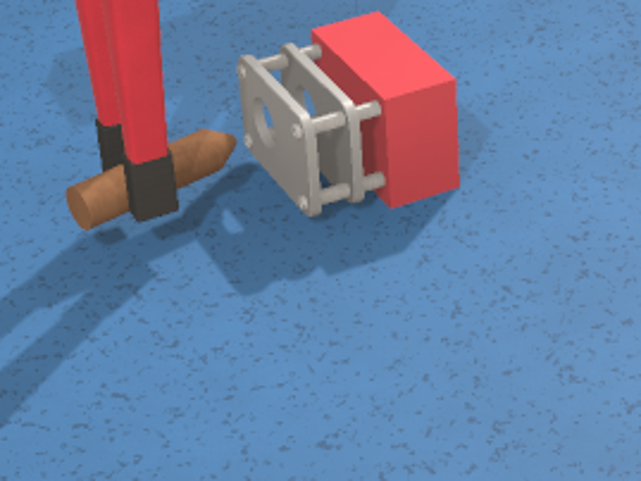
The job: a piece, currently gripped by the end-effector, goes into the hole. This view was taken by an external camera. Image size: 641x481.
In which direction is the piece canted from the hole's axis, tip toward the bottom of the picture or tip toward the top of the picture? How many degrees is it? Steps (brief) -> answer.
Tip at [233, 139]
50 mm back along its center line: [104, 197]
If it were straight, that would be at [90, 181]
The difference has a component of 18.8 px toward the bottom of the picture
At about 3.09 px/mm, that's 18.8 / 3.09 = 6.1 mm
Its tail end leans asin(6.1 / 50) = 7° that way, so its tip points toward the top of the picture
Answer: 7° up

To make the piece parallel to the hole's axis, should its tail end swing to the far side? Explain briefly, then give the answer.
If it were straight, the piece would be seen about 73° from end-on
It's seen about 64° from end-on
Its tail end leans 73 - 64 = 9° to the near side, so its tip points to the far side
Answer: Yes

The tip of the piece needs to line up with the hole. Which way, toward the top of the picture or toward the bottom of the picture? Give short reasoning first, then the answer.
Tip at [233, 139], hole at [264, 123]
Gap along the axis ≈ 11.1 mm
Pushed straight in, it lands at [264, 131]
Its miss has a component of 7.6 px toward the bottom of the picture
Scale that way ≈ 2.96 px/mm
Offset = 7.6 / 2.96 = 2.6 mm
Answer: Up

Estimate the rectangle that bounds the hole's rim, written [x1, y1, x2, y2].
[253, 96, 275, 149]

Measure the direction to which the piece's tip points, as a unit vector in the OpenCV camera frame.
[0.75, -0.36, 0.55]

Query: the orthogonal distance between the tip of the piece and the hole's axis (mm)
3.6
